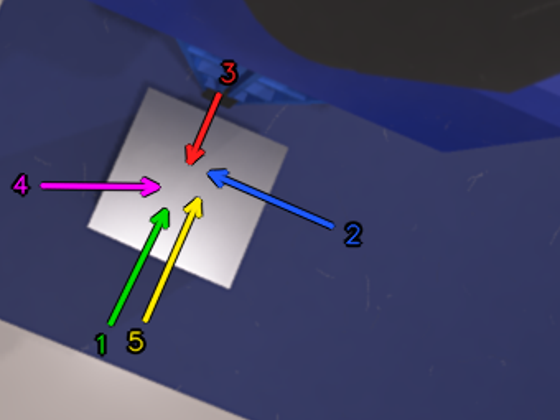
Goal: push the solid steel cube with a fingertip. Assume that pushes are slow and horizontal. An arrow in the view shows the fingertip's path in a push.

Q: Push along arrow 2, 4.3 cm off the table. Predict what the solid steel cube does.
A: It slides, and turns counterclockwise by about 15° (seen from above).
